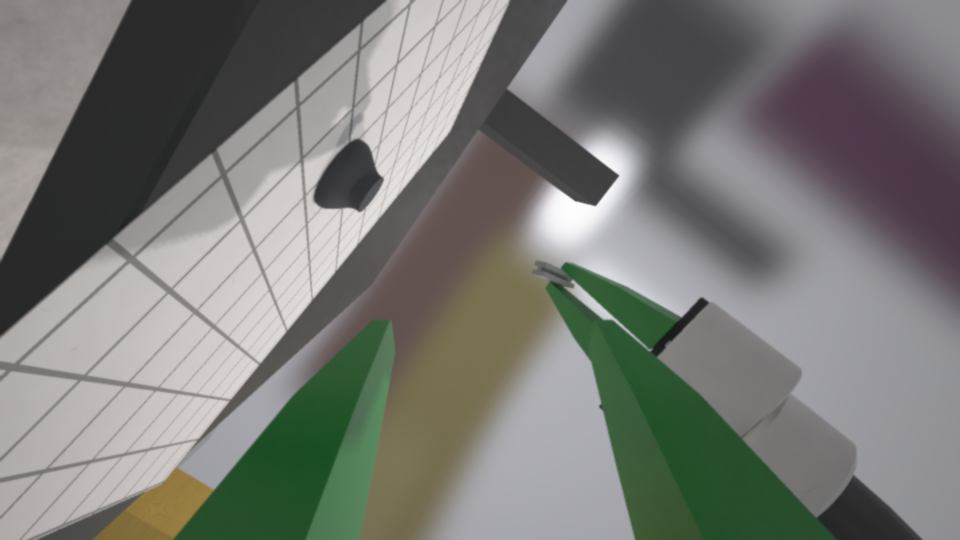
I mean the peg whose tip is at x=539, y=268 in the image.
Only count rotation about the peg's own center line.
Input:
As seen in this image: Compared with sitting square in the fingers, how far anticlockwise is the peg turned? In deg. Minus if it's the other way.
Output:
28
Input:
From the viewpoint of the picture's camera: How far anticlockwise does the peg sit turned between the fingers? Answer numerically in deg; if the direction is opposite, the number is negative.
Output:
28
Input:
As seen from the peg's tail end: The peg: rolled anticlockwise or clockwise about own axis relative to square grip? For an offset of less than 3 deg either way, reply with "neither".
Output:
clockwise
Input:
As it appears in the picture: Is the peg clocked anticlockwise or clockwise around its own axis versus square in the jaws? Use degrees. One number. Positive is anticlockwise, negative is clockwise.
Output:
28
